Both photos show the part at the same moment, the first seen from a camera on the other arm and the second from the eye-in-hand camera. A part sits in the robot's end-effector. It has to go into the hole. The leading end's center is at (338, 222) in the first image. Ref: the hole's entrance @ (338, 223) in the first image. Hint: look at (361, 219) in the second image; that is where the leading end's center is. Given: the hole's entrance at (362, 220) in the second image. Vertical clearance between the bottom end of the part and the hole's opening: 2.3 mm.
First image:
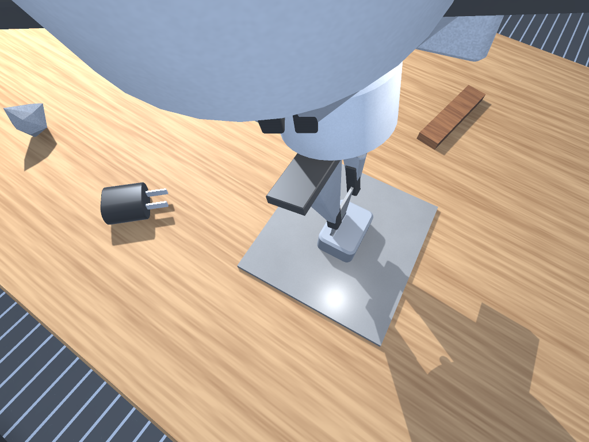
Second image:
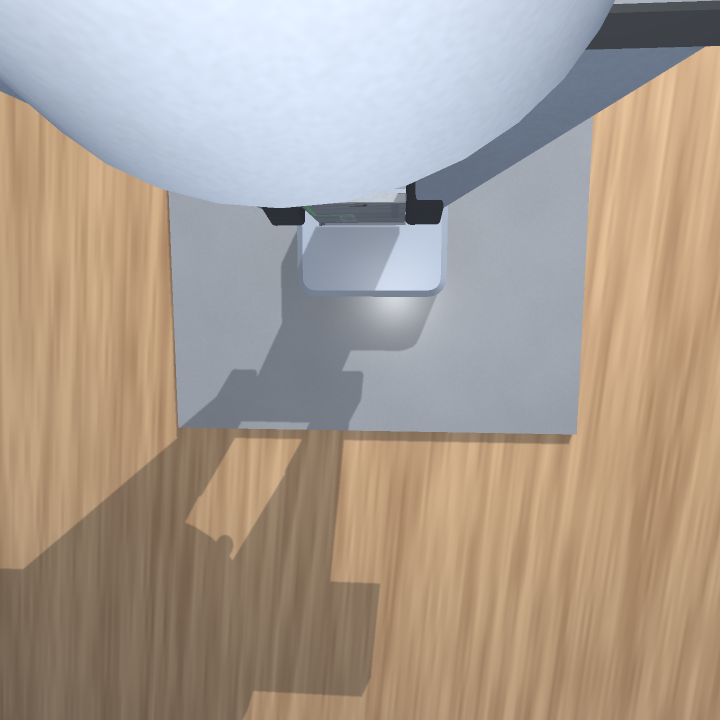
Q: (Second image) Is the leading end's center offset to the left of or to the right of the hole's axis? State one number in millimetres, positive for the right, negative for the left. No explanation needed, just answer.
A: 0.0
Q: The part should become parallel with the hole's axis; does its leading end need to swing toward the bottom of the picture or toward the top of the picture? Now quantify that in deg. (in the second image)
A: 0.0°
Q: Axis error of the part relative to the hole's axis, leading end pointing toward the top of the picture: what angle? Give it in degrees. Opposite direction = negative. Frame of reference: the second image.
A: 0.0
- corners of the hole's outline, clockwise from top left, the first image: (343, 211), (346, 212), (332, 236), (329, 235)
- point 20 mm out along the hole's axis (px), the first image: (342, 210)
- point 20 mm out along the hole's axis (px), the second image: (357, 208)
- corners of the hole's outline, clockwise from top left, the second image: (318, 215), (405, 214), (405, 225), (319, 225)
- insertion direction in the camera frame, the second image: [0.06, -0.12, 0.99]
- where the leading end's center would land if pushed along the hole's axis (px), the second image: (362, 220)
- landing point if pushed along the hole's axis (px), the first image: (338, 223)
